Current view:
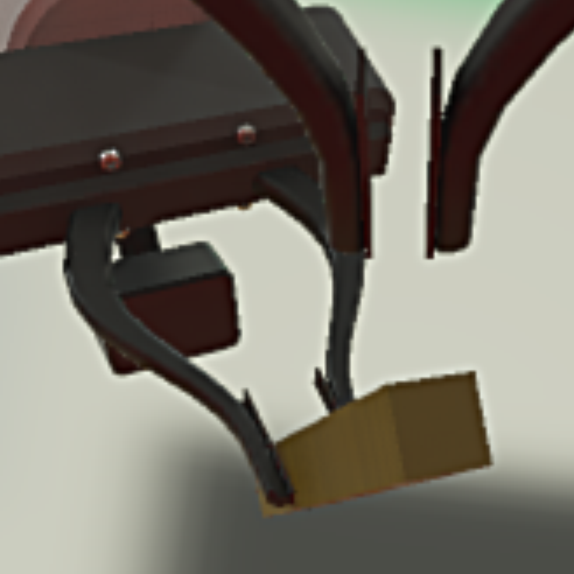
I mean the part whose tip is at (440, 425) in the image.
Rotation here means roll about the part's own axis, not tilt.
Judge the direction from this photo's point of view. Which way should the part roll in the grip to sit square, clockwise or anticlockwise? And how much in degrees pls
7° anticlockwise
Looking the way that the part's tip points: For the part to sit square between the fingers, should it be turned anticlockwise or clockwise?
Clockwise
